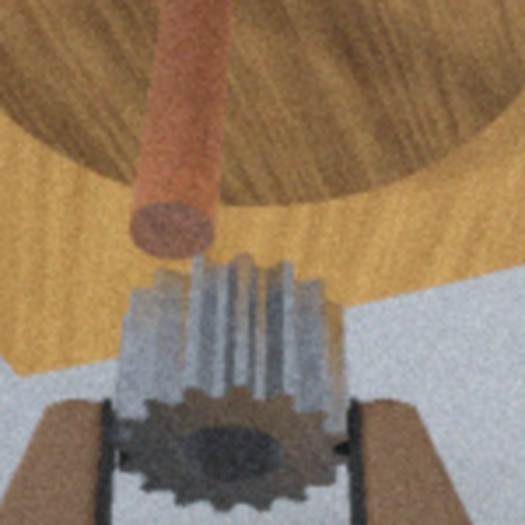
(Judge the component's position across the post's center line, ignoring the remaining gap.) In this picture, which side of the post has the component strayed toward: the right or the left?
It has strayed toward the right.

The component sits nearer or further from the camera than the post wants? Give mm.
Further, 4 mm.

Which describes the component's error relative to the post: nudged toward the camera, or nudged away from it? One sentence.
It's nudged away from the camera.
